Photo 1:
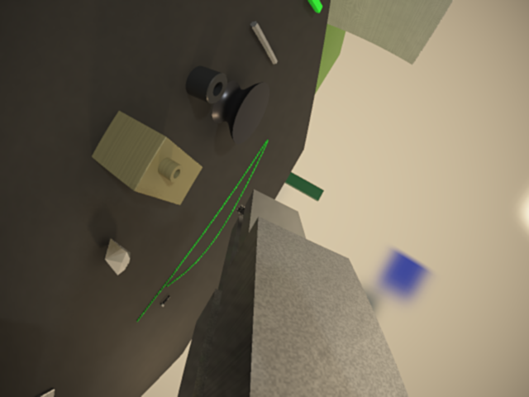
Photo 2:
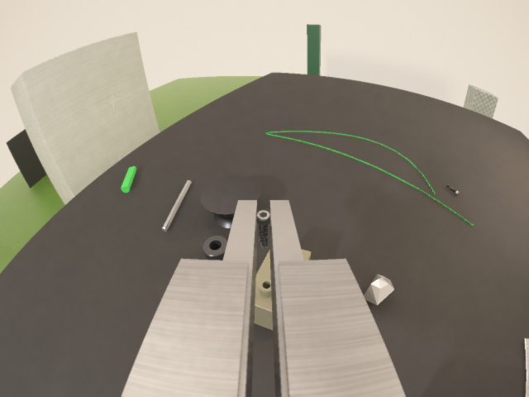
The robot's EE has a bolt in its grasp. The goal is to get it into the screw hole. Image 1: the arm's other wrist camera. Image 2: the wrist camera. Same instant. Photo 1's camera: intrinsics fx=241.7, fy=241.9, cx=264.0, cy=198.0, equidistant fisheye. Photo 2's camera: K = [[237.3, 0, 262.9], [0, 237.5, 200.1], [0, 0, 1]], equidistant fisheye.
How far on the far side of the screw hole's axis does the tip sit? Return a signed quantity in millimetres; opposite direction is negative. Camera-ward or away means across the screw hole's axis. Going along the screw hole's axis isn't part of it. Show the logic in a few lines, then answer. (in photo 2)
Photo 2: tip at (263, 245), screw hole at (266, 284)
Photo 1: tip at (238, 208), screw hole at (176, 173)
Let g be the gap along the axis, d the offset away from photo 2's camera, and s the offset to the right in photo 2
s ≈ 0.3 mm
In photo 2 it looks 19.4 mm out along the axis: 0.48 g + 0.88 d = 19.4
In photo 1 it looks 31.3 mm out along the axis: 0.87 g + 0.43 d + 0.24 s = 31.3
Solving: g = 34.2 mm, d = 3.4 mm
So: 3.4
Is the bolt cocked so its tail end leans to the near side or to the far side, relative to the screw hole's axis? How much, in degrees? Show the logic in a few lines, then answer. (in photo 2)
If it were straight, the bolt would be seen about 38° from end-on
It's seen about 38° from end-on
Its tail end leans 38 - 38 = 0°
So: 0 degrees
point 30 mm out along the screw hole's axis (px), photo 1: (227, 205)
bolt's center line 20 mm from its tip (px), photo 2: (263, 216)
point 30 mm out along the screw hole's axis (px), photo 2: (263, 256)
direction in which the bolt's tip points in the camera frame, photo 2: [0.00, 0.75, 0.66]
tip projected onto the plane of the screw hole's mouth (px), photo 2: (266, 280)
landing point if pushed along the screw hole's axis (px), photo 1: (180, 173)
